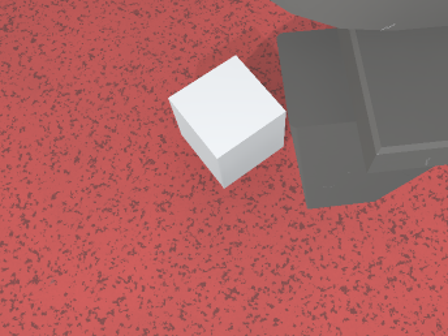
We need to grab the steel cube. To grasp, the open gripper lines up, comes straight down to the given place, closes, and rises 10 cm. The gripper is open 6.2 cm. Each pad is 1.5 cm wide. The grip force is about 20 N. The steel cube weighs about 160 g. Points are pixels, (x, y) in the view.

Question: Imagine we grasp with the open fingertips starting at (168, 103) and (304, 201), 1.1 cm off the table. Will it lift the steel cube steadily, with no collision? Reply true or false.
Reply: true
